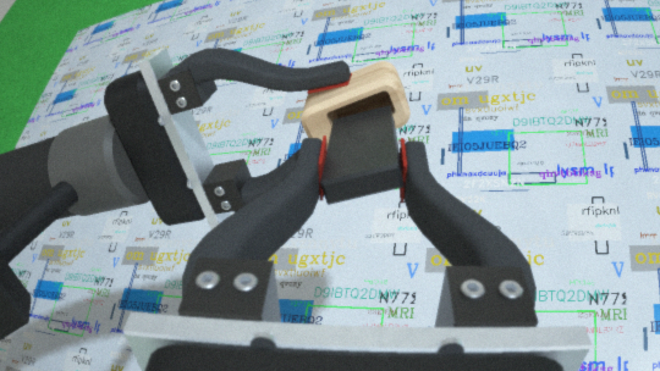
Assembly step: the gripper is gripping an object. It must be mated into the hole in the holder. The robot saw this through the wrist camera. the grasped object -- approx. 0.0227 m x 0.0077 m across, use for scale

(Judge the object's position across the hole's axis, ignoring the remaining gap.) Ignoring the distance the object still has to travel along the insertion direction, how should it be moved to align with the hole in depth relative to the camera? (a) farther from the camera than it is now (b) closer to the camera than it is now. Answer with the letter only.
b

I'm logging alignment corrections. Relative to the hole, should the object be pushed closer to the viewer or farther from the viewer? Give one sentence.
It should be pushed closer to the viewer.

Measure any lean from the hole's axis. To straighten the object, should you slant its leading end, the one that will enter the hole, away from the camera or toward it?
toward

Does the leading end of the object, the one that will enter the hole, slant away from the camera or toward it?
away

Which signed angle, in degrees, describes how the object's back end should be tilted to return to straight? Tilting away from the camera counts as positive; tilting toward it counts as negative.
+4°

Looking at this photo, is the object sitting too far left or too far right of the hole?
It's sitting too far right.

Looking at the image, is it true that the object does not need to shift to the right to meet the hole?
Yes

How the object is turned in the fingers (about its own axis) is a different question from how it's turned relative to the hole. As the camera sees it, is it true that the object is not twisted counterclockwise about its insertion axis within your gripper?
No

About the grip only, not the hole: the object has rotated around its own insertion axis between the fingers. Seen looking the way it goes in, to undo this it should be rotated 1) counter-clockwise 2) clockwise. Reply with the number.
2

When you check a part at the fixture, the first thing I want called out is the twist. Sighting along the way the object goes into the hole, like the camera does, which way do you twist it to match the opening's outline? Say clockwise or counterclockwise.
counterclockwise

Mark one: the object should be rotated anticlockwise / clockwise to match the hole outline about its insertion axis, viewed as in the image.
anticlockwise
